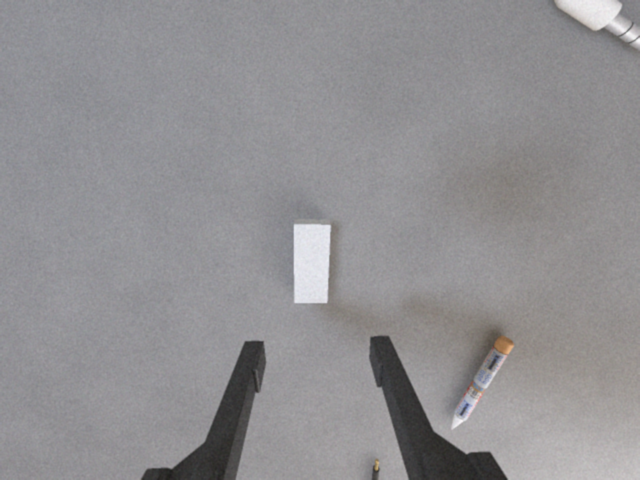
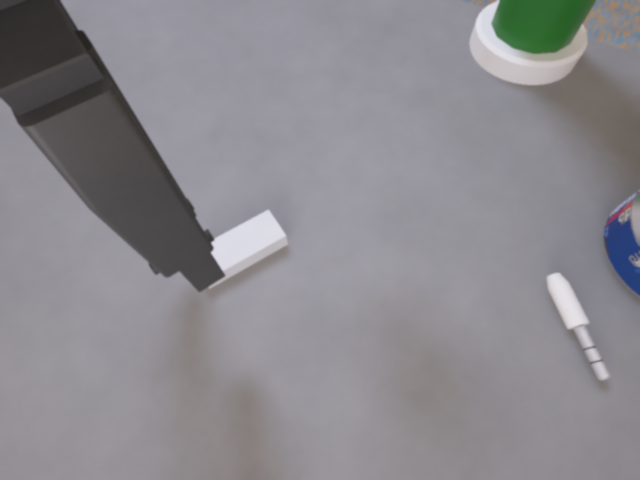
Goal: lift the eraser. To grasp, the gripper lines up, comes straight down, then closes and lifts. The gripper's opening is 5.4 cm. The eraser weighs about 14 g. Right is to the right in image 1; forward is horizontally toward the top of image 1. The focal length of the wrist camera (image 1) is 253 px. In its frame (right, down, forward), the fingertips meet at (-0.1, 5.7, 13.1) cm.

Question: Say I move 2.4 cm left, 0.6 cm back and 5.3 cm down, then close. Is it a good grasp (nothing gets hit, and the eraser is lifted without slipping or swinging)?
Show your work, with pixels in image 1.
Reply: Open fingertips: (244, 302) and (320, 299)
Their height above the table: 0.9 cm
Way in: a finger hits the eraser at (320, 302).
Answer: No.
